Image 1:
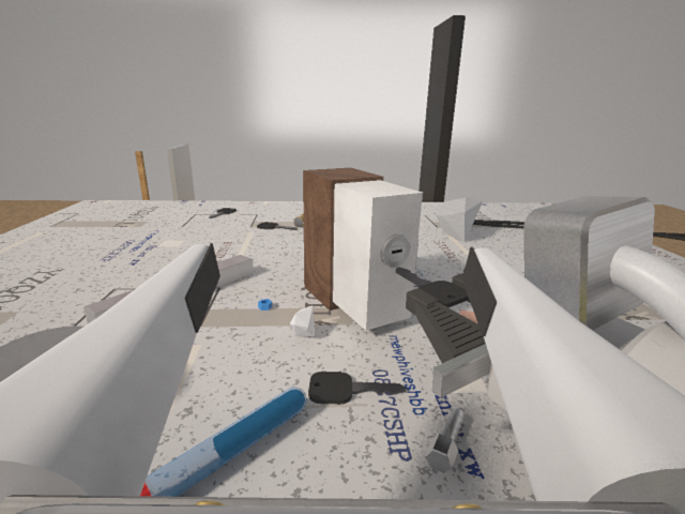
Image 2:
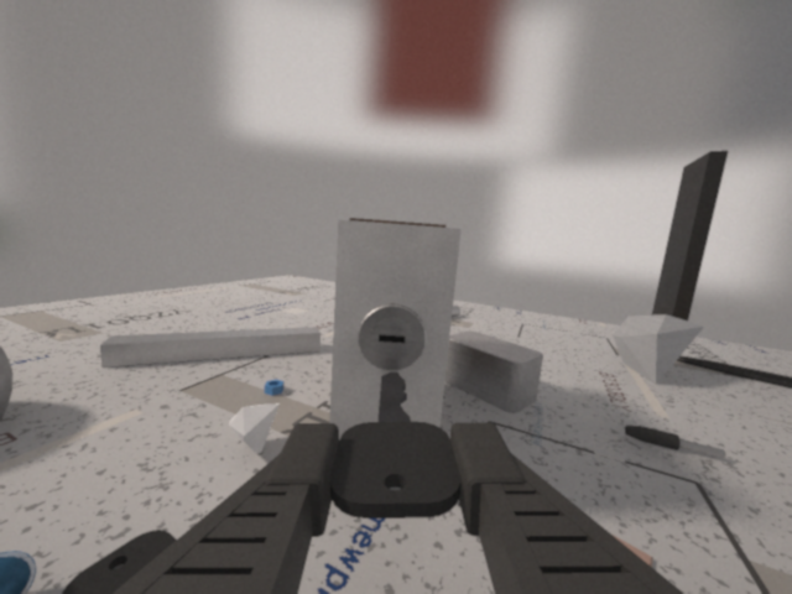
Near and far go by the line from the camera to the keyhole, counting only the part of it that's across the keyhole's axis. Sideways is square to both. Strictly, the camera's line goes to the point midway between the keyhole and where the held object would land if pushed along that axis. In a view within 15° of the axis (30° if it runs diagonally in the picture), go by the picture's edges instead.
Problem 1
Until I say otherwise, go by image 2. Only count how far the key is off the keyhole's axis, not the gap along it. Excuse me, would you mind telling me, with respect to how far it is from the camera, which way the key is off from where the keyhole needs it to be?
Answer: Too far from the camera
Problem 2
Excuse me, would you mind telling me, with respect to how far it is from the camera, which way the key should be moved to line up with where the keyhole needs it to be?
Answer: Nearer the camera
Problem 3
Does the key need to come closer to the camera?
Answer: Yes.
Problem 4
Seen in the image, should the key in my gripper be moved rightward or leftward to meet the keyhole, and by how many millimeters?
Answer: Leftward, 1 mm
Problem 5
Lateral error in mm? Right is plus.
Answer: 1 mm
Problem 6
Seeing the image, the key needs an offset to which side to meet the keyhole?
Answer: The left
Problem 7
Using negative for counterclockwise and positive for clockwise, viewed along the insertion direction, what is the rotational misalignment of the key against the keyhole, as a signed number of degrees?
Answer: -5°
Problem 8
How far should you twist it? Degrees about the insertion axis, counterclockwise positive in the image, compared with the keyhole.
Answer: -5
